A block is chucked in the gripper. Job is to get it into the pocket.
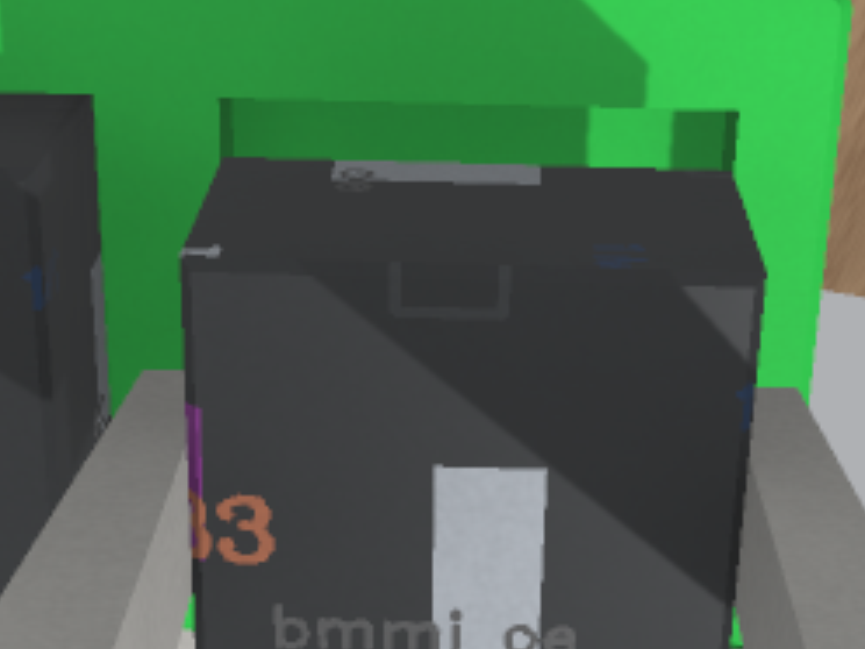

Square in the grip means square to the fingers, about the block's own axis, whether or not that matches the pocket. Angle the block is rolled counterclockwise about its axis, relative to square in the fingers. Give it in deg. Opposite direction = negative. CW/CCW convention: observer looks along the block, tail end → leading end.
0
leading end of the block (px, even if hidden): [469, 391]
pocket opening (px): [471, 344]
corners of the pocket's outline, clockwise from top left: [218, 97], [739, 110], [699, 567], [231, 553]
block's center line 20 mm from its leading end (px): [465, 500]
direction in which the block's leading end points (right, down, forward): [0.04, -0.43, 0.90]
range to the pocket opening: 17.3 cm
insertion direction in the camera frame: [0.04, -0.42, 0.90]
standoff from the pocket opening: 10.2 mm
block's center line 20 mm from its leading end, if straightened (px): [466, 500]
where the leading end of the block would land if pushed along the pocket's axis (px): [471, 344]
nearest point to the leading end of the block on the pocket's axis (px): [469, 391]
